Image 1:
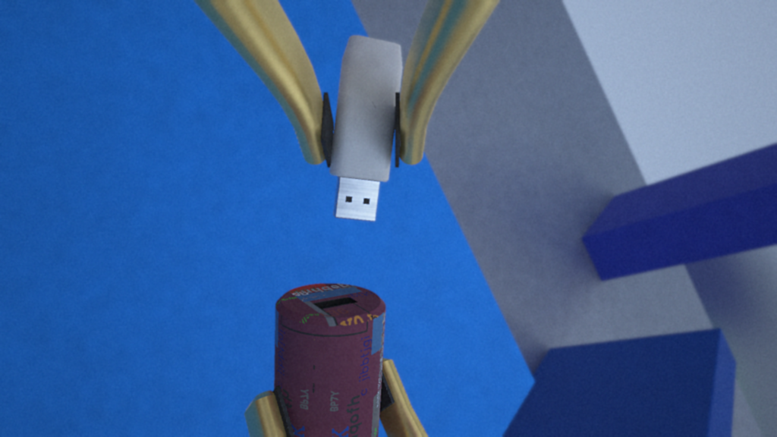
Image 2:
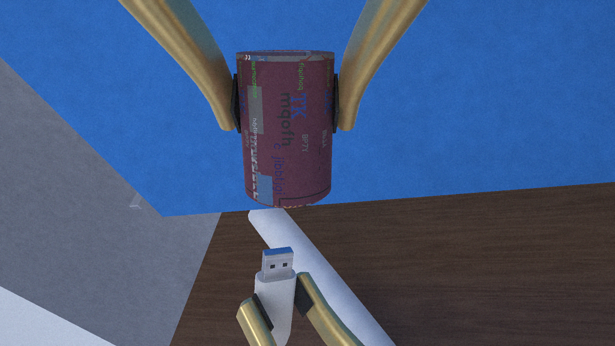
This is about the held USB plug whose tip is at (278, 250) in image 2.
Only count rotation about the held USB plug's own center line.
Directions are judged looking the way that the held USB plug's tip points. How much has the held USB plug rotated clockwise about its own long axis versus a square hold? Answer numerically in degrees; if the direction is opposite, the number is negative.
-16.3

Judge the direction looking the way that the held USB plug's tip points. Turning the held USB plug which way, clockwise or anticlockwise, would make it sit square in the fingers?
Clockwise

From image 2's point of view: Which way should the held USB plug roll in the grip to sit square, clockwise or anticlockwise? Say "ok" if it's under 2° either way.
Anticlockwise
